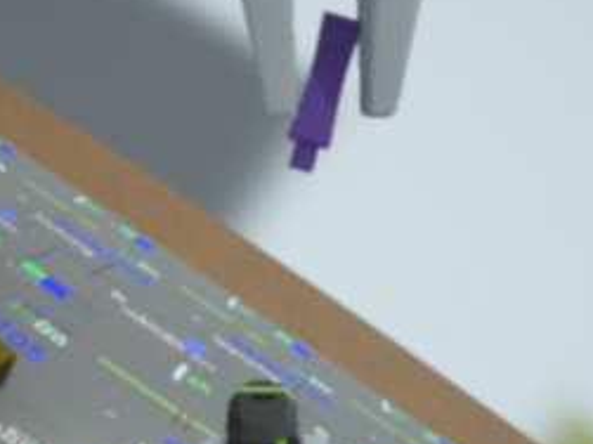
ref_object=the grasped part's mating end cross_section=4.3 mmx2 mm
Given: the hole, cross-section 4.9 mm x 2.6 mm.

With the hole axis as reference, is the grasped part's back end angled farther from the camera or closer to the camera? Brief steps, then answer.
If it were straight, the grasped part would be seen about 84° from end-on
It's seen about 97° from end-on
Its back end leans 97 - 84 = 13° farther from the camera, so its tip points closer to the camera
=> farther
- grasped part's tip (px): (300, 170)
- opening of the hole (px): (263, 397)
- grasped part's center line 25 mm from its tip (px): (338, 37)
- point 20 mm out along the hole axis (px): (262, 301)
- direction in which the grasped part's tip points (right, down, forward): [-0.27, 0.95, 0.14]
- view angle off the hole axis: 61°
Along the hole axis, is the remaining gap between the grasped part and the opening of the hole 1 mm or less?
no
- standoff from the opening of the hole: 44.5 mm
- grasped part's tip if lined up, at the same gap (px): (262, 168)
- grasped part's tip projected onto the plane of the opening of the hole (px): (295, 403)
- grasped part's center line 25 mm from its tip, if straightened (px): (301, 24)
